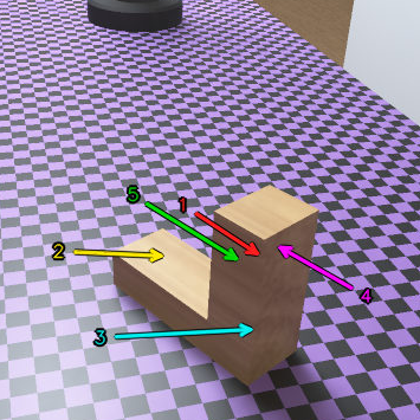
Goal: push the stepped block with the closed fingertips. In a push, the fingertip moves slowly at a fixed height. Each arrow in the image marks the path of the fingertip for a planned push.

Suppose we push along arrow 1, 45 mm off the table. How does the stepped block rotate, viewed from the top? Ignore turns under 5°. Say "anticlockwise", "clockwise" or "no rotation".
no rotation

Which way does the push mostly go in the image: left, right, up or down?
right
